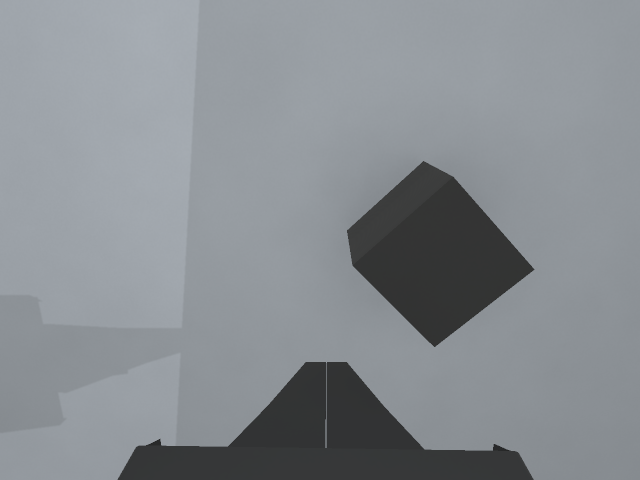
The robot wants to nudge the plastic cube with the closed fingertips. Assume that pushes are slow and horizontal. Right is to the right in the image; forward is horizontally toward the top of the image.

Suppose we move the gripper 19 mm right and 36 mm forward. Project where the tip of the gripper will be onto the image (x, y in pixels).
(388, 267)

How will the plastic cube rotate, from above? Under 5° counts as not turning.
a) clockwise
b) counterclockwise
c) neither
a
